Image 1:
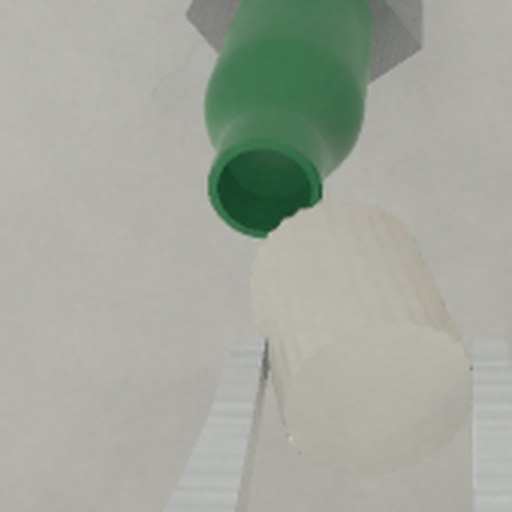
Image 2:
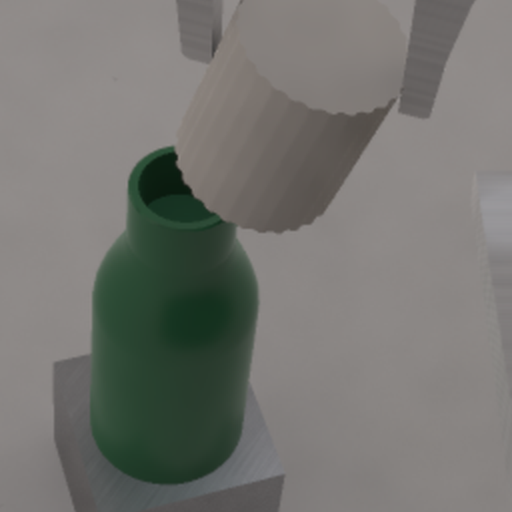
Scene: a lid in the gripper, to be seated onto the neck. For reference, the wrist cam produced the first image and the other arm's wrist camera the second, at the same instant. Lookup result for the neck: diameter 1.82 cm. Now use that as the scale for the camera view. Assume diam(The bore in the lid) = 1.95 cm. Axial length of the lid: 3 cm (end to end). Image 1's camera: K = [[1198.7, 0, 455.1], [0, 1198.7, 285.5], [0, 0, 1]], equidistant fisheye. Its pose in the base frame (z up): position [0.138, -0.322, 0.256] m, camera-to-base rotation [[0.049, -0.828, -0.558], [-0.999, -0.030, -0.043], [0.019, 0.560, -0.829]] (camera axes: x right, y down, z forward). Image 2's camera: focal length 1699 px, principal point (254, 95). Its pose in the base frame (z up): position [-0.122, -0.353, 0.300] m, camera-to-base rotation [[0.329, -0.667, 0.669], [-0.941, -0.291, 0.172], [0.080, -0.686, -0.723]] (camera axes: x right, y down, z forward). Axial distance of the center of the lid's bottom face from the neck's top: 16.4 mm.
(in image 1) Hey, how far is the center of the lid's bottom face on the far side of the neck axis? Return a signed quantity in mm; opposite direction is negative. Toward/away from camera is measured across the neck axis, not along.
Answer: 2.3

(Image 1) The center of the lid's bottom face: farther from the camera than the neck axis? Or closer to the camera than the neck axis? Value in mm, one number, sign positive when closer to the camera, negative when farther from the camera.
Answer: -2.3

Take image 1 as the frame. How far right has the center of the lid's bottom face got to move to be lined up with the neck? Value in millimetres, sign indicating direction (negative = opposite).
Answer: -12.9

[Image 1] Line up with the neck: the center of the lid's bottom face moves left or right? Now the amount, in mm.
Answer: Left, 12.9 mm

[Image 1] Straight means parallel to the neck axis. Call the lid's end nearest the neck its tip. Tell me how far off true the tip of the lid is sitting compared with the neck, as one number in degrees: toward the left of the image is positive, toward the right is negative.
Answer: 14°
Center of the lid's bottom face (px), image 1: (335, 275)
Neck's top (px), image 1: (264, 191)
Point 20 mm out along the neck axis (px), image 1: (247, 260)
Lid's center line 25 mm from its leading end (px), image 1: (372, 380)
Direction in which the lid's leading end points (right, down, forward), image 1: [-0.27, -0.55, 0.79]
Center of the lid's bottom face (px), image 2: (256, 161)
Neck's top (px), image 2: (184, 186)
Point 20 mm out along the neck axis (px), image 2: (191, 100)
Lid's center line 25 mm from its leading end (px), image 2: (313, 59)
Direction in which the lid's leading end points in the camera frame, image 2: [-0.31, 0.59, 0.75]
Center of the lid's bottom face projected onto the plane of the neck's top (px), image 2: (248, 230)
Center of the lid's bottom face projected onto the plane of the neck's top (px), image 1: (342, 217)
